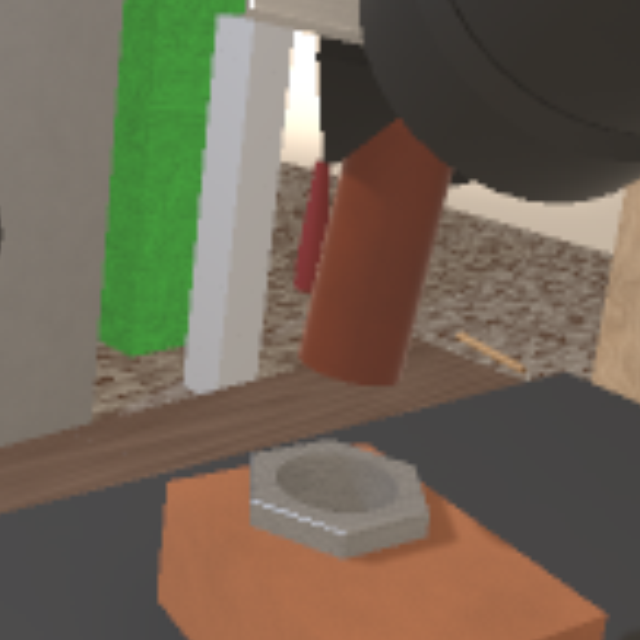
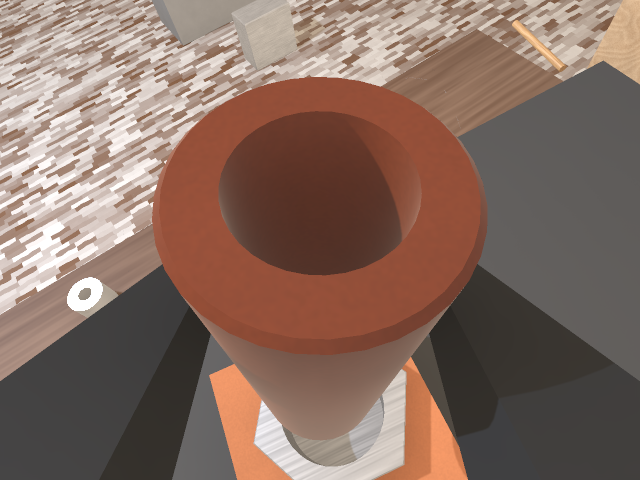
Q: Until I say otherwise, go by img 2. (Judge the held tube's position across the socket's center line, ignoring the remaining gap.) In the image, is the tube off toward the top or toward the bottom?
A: Top
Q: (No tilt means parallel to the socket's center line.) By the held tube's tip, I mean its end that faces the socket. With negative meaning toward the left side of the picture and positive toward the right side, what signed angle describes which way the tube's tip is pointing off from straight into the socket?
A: -6°
